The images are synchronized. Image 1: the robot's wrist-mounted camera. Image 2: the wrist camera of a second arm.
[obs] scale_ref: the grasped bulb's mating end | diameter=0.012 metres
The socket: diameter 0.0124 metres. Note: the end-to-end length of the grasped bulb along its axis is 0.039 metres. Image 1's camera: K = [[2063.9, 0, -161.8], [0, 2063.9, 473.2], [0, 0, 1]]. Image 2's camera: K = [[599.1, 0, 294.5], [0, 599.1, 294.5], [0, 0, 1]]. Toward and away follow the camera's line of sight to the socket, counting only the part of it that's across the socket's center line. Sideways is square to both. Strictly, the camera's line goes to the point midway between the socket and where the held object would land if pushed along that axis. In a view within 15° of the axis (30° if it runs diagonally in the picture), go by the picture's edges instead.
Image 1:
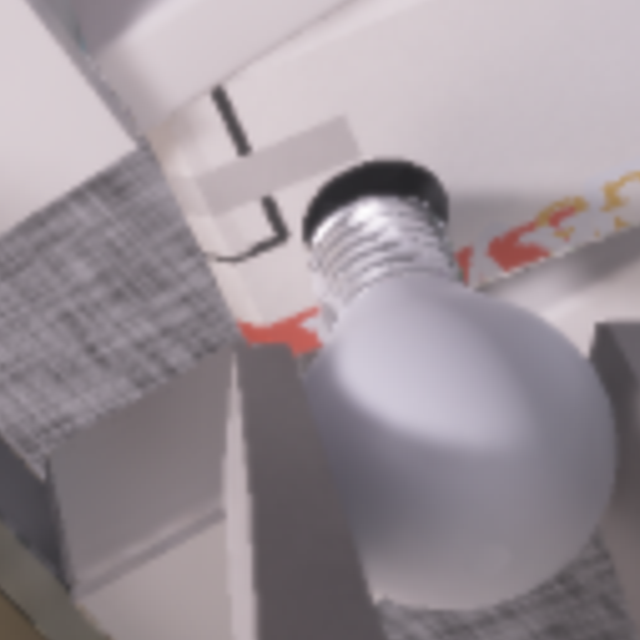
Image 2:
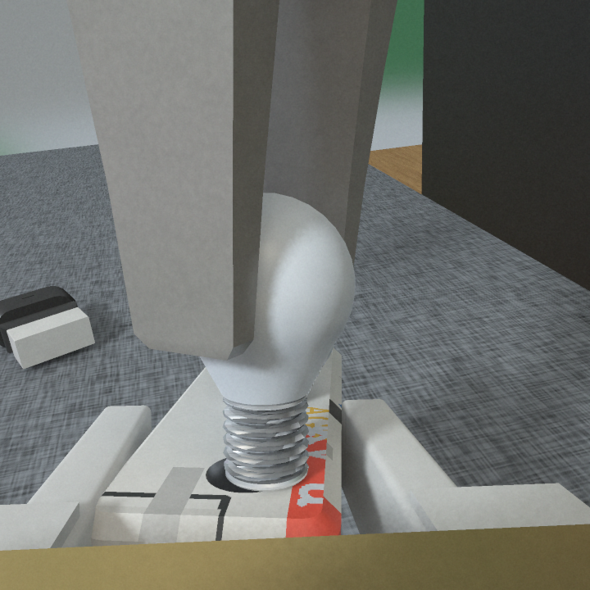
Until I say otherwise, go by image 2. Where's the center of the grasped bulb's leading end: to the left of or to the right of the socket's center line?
Right
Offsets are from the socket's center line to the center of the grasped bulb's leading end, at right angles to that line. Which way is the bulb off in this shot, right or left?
It's off to the right.
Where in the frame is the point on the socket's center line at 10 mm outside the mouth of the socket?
[248, 404]
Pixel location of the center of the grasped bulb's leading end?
[266, 472]
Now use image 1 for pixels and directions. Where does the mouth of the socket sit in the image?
[375, 220]
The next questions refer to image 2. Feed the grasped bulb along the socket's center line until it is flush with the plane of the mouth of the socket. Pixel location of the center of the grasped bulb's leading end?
[266, 475]
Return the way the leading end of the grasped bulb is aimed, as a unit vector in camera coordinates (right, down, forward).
[0.01, 0.99, 0.15]
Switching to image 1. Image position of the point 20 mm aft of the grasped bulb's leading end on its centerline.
[427, 396]
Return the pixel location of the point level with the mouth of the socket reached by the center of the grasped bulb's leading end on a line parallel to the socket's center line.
[374, 245]
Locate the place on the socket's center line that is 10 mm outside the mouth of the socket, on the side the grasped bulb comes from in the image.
[400, 290]
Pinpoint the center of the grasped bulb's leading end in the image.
[375, 248]
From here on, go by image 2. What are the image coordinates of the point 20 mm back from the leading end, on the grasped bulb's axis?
[264, 333]
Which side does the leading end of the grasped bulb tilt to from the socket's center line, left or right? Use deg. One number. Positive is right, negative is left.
0.0
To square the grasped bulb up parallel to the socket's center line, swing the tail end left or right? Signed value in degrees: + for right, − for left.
0.0
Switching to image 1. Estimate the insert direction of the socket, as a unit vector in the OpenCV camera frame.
[-0.01, -0.66, 0.75]
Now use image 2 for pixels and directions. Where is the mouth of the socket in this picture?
[249, 472]
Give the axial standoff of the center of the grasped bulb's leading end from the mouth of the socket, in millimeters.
0.4
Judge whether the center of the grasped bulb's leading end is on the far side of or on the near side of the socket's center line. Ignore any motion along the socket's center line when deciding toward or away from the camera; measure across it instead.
Near side
